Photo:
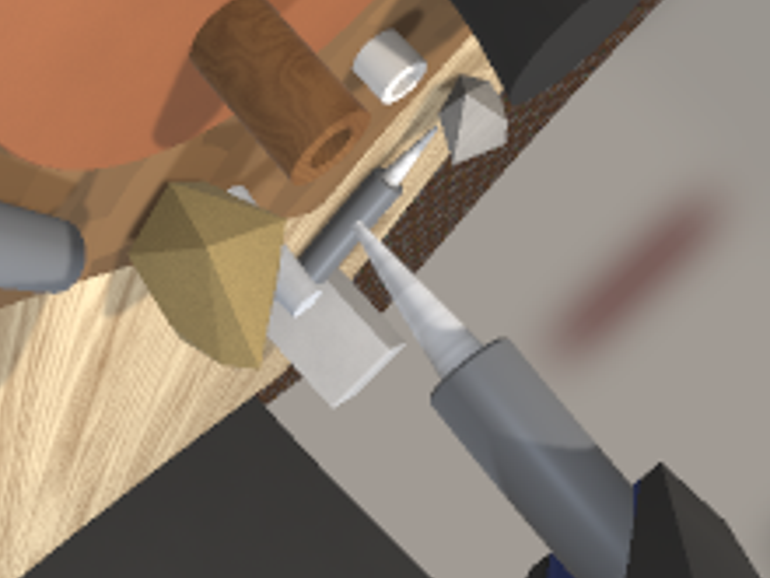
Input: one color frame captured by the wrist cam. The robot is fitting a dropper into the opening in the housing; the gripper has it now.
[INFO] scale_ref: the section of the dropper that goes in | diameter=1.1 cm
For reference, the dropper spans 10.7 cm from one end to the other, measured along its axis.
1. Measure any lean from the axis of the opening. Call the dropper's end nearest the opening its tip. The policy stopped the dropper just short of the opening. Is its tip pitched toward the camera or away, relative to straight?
Its tip is pitched away from the camera.
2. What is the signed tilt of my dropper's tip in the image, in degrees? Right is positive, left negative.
5°
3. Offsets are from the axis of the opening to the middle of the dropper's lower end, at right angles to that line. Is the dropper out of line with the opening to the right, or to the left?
left
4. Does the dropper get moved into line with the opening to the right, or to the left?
right
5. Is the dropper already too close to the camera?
Yes
